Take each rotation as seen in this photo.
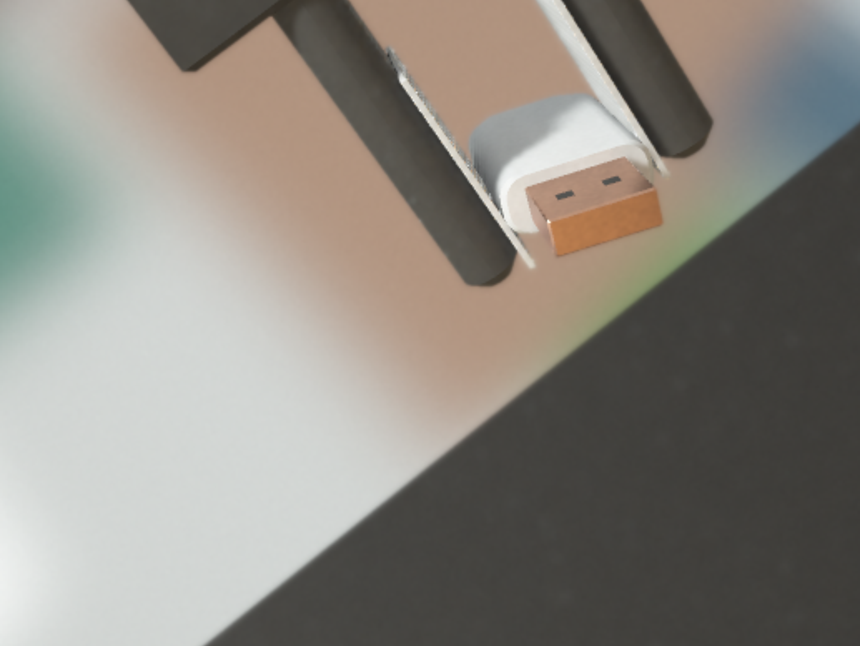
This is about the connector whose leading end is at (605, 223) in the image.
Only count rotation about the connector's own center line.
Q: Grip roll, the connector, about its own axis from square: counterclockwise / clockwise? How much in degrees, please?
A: 18 deg clockwise

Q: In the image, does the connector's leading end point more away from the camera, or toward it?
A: Toward

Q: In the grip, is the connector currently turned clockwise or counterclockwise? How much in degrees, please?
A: 18 deg clockwise
